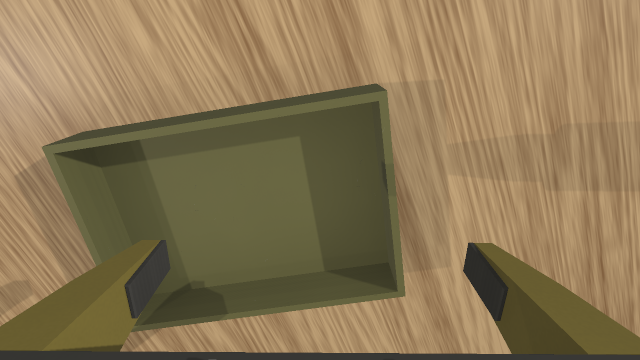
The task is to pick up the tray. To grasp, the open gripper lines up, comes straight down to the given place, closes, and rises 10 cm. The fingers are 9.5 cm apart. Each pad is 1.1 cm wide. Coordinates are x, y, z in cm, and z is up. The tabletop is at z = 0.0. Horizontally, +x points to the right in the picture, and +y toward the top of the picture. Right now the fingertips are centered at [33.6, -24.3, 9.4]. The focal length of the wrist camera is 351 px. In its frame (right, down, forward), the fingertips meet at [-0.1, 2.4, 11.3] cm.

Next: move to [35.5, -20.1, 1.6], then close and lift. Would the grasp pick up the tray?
No

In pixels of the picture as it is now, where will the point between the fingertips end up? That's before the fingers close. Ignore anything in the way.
[358, 92]

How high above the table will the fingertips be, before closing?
1.6 cm

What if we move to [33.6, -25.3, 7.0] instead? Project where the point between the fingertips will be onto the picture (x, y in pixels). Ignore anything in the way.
[317, 243]

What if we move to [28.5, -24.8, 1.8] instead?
[222, 182]

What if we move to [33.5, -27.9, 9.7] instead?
[314, 349]

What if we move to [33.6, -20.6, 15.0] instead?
[314, 253]

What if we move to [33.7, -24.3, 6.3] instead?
[321, 212]

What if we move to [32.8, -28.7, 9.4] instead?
[297, 358]

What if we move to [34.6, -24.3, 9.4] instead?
[348, 255]
